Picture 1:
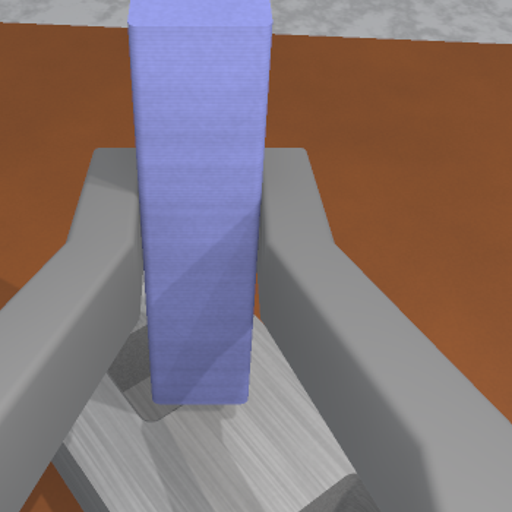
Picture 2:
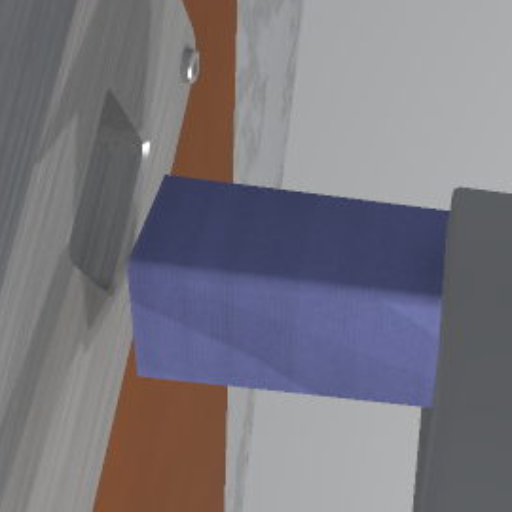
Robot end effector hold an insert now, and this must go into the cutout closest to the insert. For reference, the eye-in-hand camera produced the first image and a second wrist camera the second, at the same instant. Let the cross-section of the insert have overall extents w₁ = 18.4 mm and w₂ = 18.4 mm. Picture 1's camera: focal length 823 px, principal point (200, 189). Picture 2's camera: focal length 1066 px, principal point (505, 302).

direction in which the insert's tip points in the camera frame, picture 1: [0.00, 0.76, 0.66]
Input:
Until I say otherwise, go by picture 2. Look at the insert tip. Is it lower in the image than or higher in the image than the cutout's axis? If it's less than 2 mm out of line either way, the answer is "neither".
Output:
lower
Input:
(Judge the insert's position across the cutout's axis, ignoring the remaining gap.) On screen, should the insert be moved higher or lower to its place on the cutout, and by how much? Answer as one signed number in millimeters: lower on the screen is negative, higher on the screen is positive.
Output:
+8.7 mm
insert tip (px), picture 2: (152, 274)
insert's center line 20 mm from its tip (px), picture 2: (317, 294)
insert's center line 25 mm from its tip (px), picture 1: (200, 278)
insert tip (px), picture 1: (200, 364)
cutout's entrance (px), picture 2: (112, 194)
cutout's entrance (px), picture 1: (161, 362)
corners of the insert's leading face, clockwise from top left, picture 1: (155, 328), (244, 328), (248, 404), (151, 404)
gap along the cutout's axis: 5.7 mm
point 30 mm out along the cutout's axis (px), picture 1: (159, 267)
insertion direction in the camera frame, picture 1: [-0.02, 0.72, 0.69]
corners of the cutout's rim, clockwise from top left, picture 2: (111, 82), (149, 146), (114, 294), (68, 253)
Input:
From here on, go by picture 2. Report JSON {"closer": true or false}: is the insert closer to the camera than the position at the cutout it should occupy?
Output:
{"closer": false}
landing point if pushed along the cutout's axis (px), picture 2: (104, 266)
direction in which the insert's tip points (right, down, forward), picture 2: [-0.99, -0.12, -0.10]
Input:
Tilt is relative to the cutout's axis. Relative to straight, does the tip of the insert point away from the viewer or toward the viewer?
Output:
toward
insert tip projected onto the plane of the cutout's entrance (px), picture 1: (199, 380)
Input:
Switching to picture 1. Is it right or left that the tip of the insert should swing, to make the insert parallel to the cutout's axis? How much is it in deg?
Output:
1° left
